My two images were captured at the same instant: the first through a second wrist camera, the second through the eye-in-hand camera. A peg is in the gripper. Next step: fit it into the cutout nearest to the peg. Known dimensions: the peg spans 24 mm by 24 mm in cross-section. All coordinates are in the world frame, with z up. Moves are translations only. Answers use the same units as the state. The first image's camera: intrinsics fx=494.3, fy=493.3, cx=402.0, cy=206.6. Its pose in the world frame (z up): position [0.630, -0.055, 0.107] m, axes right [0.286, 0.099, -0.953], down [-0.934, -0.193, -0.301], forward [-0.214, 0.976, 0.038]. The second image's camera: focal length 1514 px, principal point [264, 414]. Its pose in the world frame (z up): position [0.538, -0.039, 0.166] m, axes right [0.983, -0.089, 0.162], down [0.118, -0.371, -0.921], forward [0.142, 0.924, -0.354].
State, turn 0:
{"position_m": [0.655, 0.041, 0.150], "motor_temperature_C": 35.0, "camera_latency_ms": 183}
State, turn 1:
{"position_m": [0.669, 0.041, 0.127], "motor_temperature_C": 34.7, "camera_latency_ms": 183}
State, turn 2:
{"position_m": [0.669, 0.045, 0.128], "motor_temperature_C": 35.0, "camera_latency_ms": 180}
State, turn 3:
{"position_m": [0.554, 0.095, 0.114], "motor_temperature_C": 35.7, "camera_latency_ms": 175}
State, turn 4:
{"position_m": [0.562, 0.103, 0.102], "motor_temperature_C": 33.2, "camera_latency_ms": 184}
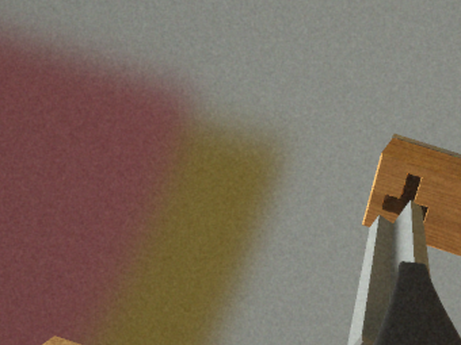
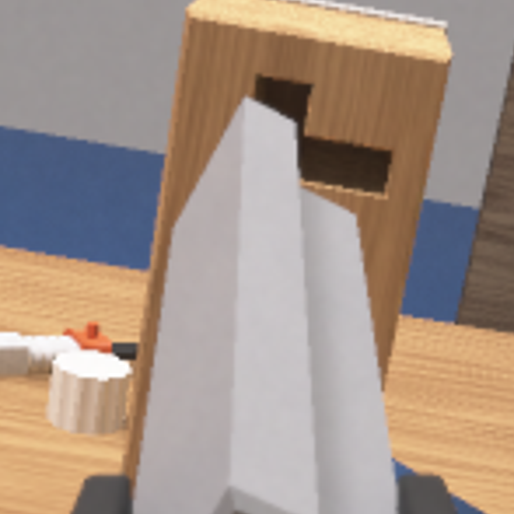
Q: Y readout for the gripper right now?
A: 0.103
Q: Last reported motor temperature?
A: 33.2 C
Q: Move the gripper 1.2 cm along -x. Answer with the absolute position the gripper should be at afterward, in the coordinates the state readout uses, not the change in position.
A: [0.550, 0.103, 0.102]
